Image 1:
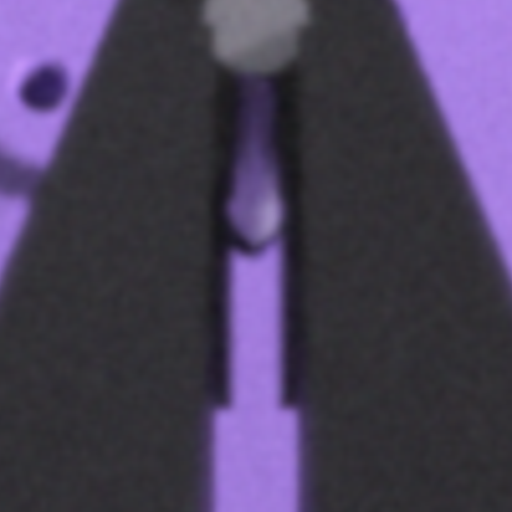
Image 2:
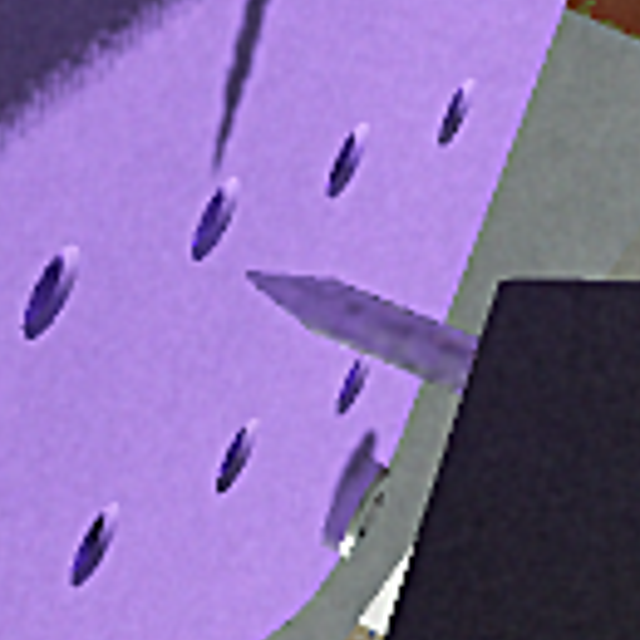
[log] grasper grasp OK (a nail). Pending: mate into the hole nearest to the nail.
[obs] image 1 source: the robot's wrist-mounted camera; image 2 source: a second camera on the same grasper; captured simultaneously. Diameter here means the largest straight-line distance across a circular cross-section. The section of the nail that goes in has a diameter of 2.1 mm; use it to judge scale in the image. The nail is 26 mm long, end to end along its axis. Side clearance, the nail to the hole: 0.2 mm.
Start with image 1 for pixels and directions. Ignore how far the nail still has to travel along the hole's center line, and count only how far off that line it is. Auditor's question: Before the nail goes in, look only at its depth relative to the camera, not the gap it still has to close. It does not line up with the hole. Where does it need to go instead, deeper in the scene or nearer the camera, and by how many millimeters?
Deeper in the scene, 1.3 mm

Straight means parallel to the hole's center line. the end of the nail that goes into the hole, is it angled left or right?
right

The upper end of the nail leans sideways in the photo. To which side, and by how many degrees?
Left, 4.7°

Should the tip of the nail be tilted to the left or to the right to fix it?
The tip should be tilted to the left.
